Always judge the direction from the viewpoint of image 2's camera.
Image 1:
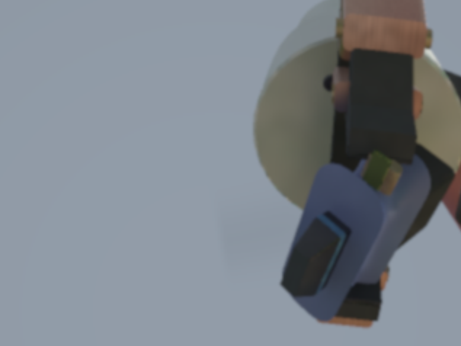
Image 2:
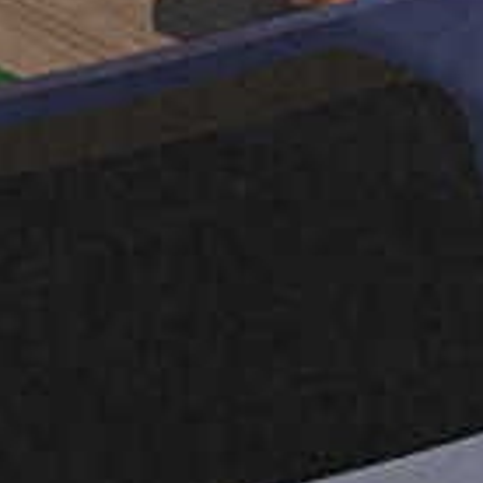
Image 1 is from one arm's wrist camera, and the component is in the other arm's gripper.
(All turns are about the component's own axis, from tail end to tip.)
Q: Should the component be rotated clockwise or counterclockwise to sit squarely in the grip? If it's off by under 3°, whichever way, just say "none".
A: Clockwise
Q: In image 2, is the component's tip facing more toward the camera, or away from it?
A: Away
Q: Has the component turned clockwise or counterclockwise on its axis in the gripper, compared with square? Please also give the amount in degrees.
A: 14° counterclockwise
